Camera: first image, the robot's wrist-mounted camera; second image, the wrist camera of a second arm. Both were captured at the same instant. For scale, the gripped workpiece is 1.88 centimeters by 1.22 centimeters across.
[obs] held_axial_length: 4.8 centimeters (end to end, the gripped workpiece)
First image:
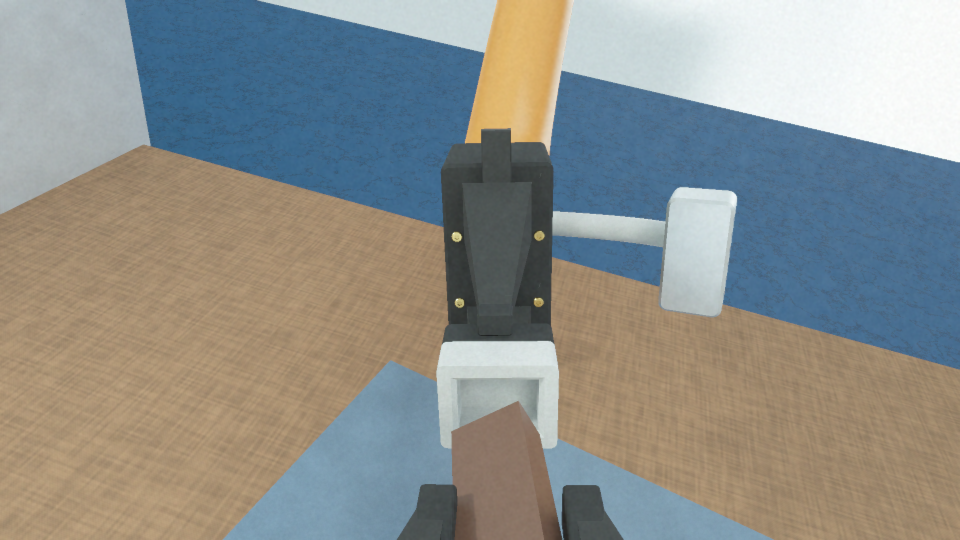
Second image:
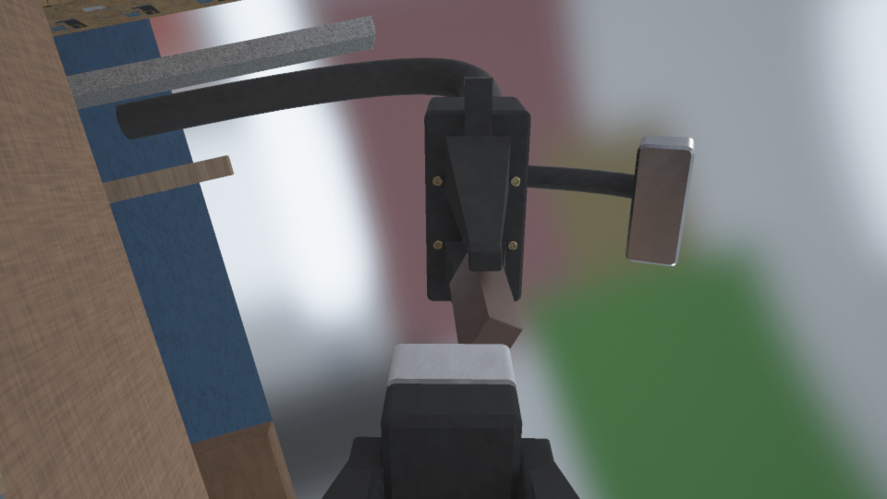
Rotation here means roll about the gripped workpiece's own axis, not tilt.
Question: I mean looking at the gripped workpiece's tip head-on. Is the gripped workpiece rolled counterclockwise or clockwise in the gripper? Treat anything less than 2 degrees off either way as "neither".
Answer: Clockwise
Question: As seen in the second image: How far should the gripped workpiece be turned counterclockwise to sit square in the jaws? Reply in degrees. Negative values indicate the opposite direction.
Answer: 26
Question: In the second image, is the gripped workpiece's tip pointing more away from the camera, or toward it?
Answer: Toward
